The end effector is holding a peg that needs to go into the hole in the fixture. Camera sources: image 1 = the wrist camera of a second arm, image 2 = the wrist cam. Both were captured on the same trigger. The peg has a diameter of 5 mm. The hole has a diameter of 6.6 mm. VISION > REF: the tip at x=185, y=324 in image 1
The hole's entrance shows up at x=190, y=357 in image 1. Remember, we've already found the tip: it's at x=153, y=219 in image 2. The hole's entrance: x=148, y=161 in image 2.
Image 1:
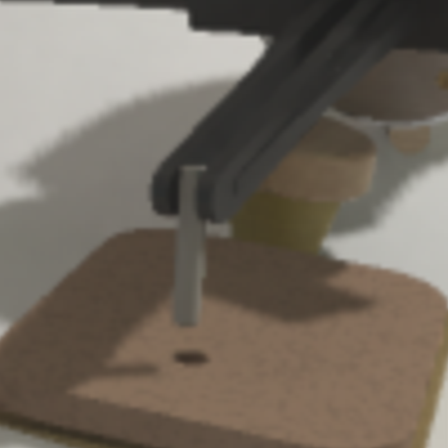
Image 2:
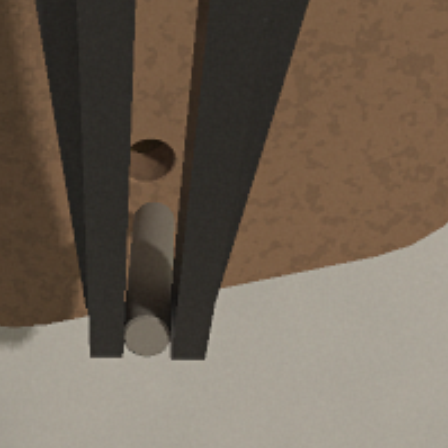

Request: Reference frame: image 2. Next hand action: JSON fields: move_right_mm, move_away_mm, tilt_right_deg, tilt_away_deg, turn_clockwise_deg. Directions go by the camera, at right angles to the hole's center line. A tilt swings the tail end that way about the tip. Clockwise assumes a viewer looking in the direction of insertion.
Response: {"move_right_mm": 0.6, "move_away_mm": -3.2, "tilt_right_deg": 6, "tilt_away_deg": 14, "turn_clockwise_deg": 0}
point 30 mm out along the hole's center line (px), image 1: x=205, y=200
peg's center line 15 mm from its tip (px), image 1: x=190, y=240
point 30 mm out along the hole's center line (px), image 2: x=177, y=323
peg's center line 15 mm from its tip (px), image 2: x=150, y=277
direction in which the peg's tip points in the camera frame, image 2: [0.13, -0.52, 0.85]
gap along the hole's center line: 8 mm
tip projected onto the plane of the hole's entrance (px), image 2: x=147, y=182
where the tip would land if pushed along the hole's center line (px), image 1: x=181, y=362
